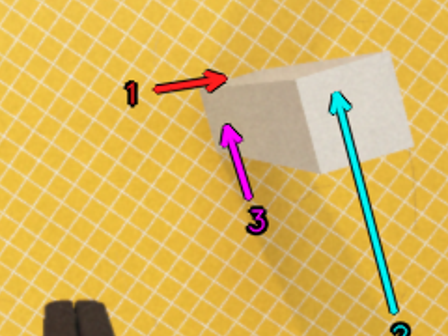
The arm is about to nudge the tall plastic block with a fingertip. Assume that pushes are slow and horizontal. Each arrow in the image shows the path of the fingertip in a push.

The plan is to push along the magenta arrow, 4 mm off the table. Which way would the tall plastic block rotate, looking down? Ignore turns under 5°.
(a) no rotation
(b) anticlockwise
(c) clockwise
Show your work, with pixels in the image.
The push goes from [248, 197] to [226, 127].
In the image, it goes mostly up.
The center of mass is at [284, 111]. Projected to the push's height, it's at [241, 110].
The push's line passes left of the center of mass.
Pushing up, left of the center of mass, turns it clockwise.
Answer: c
